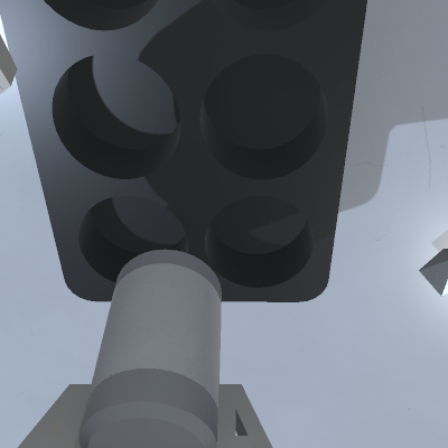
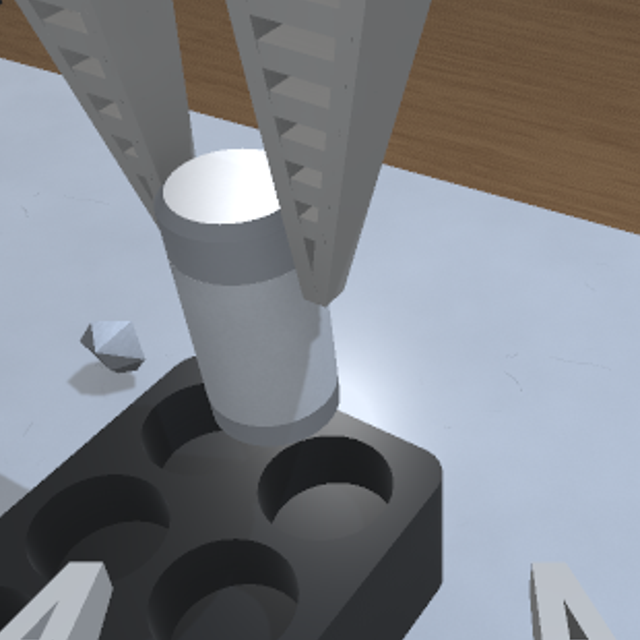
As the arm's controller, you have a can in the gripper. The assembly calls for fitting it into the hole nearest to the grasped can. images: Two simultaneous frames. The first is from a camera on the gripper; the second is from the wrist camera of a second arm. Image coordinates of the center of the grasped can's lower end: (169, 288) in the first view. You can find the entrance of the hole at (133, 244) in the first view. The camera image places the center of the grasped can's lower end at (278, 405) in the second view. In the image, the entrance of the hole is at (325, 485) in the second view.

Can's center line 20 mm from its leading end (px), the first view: (162, 342)
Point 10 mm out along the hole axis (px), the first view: (128, 266)
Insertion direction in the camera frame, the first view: [0.00, -0.68, 0.74]
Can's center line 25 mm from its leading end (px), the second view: (258, 310)
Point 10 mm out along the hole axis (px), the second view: (320, 454)
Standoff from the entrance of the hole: 17.4 mm
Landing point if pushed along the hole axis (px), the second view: (289, 461)
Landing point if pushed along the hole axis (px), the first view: (174, 249)
